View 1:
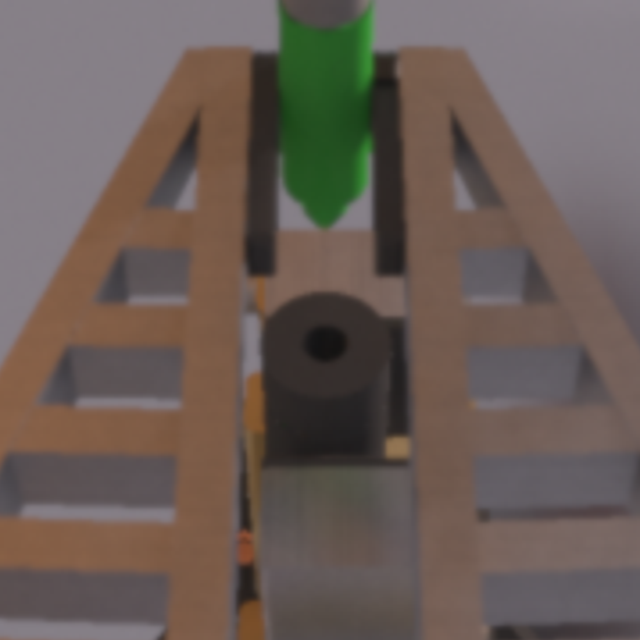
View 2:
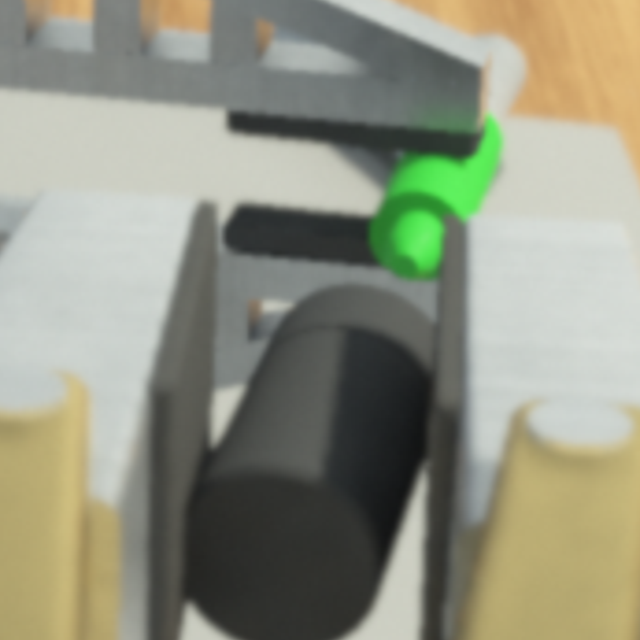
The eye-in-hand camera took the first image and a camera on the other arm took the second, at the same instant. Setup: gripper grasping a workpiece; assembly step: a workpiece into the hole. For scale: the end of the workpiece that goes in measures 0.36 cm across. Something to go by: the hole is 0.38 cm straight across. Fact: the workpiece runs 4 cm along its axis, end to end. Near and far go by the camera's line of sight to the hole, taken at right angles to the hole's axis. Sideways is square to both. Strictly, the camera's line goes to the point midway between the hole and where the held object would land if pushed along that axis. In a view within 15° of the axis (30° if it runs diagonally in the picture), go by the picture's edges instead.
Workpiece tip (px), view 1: (324, 220)
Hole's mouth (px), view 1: (325, 343)
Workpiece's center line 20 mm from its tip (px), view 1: (325, 36)
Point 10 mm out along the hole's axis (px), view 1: (325, 271)
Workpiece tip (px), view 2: (405, 266)
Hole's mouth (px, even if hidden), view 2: (359, 370)
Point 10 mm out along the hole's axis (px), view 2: (387, 304)
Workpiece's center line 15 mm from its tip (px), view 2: (440, 183)
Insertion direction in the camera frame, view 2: [-0.18, 0.40, -0.90]
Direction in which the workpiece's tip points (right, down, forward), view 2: [-0.18, 0.41, -0.90]
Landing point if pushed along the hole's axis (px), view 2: (360, 371)
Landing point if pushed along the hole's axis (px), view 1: (324, 342)
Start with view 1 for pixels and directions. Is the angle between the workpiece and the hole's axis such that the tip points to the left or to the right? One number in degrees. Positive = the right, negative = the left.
0
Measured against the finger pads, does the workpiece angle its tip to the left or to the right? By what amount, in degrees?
0 degrees
